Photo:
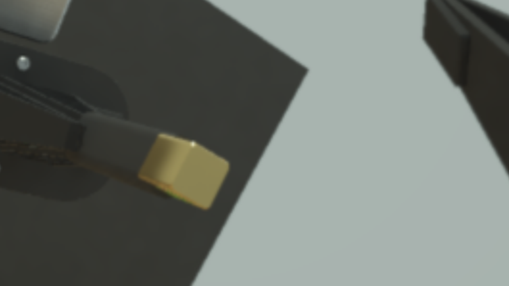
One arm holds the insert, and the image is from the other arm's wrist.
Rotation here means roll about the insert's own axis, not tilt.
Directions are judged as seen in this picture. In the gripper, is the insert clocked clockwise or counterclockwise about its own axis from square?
clockwise
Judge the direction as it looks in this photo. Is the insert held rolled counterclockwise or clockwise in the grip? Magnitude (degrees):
clockwise, 14°
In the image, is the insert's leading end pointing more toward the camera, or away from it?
toward
